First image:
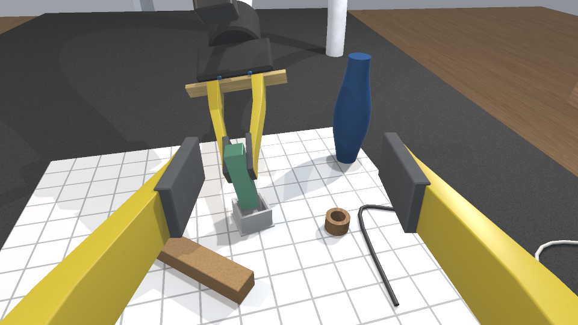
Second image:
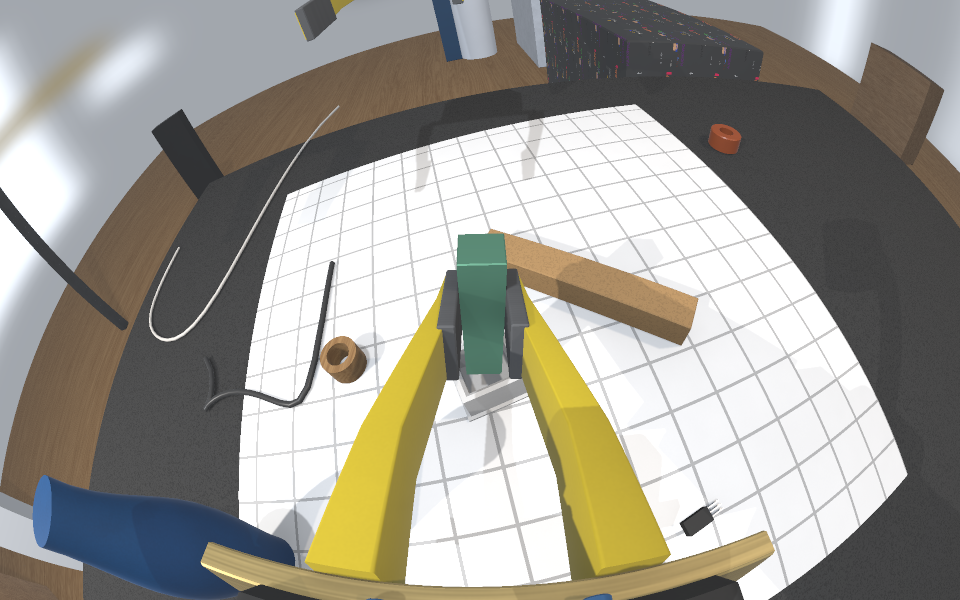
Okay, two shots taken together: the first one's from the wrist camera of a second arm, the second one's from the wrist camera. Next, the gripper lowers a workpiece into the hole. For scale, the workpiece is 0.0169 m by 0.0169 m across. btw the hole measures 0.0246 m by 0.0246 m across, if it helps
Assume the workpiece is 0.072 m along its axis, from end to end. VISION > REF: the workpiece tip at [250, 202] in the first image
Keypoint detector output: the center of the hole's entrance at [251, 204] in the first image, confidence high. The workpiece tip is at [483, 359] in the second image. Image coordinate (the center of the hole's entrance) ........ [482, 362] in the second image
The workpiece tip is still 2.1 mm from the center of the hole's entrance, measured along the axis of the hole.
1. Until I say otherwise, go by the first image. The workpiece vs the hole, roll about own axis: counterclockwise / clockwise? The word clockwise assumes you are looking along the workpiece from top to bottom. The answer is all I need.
clockwise
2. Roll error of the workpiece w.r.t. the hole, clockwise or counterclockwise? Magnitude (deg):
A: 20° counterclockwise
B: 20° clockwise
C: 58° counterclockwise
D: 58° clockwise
B
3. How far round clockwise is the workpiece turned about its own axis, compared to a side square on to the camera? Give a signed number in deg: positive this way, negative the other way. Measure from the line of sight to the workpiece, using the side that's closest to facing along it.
+14
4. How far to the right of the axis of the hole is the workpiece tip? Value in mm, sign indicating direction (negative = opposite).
-1.0
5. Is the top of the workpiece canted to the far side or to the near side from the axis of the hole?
near side
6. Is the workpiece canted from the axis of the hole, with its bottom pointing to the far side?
yes
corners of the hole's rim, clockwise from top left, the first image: [236, 199], [258, 193], [266, 208], [243, 215]
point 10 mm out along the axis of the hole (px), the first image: [250, 196]
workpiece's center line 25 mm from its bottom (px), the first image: [244, 185]
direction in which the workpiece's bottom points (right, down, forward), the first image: [0.13, 0.74, 0.66]
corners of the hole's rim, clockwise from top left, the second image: [452, 352], [495, 333], [514, 372], [468, 392]
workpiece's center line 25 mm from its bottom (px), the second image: [483, 329]
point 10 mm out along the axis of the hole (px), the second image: [479, 353]
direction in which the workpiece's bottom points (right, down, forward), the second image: [0.02, 0.67, 0.75]
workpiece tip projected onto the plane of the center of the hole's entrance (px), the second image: [484, 361]
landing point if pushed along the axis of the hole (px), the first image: [250, 204]
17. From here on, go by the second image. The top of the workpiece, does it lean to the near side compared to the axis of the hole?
no
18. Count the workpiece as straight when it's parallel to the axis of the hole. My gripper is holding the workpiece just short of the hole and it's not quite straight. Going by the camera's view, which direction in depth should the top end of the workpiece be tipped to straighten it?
Toward the camera
